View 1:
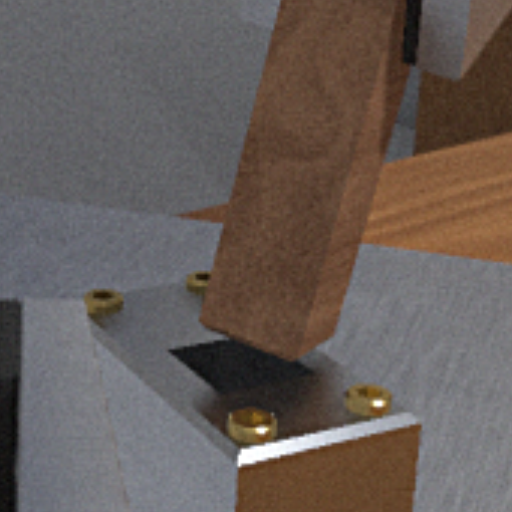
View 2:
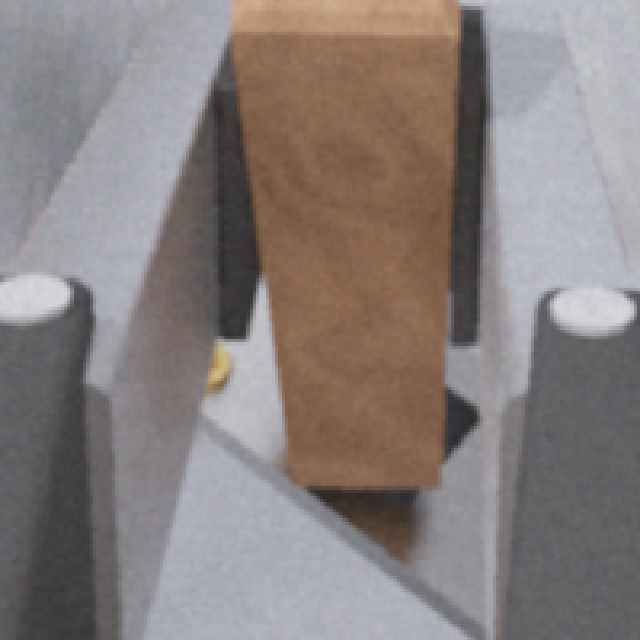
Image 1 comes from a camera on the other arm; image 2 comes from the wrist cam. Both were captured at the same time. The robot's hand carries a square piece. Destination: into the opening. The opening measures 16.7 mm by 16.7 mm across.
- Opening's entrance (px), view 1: (240, 361)
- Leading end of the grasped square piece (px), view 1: (265, 335)
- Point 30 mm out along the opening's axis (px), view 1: (249, 177)
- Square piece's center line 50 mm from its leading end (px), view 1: (352, 17)
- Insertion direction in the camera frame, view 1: [0.01, 0.93, 0.38]
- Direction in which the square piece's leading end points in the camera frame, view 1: [-0.20, 0.93, 0.31]
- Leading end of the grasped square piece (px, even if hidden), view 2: (369, 421)
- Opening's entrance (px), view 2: (388, 419)
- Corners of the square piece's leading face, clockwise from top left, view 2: (311, 362), (433, 364), (431, 483), (303, 480)
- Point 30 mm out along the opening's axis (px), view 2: (429, 259)
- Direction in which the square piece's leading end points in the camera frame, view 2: [-0.02, 0.62, 0.79]
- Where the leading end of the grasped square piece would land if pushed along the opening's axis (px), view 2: (365, 440)
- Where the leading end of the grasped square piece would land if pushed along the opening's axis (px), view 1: (264, 358)
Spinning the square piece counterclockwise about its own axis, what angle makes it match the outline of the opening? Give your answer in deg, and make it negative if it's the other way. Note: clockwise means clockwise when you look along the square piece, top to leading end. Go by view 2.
-35.6
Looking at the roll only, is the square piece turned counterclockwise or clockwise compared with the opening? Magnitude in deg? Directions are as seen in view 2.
Counterclockwise, 35.6 deg
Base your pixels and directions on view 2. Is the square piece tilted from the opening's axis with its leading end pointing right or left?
Right
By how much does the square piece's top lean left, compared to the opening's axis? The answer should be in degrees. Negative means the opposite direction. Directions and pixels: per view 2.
6.4
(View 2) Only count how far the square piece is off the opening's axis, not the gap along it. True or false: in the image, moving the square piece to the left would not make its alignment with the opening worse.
False
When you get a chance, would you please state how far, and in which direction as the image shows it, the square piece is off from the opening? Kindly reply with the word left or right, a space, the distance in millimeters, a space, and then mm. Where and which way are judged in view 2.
left 2 mm
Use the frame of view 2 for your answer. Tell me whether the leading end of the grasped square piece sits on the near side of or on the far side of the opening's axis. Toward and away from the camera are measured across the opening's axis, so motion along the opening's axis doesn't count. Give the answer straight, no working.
Near side
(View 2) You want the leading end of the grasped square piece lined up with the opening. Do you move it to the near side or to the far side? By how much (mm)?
Far side, 4 mm
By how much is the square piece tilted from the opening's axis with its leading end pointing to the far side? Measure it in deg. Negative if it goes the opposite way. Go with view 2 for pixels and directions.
11.1
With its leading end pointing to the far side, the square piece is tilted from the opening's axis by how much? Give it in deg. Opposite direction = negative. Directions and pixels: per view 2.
11.1
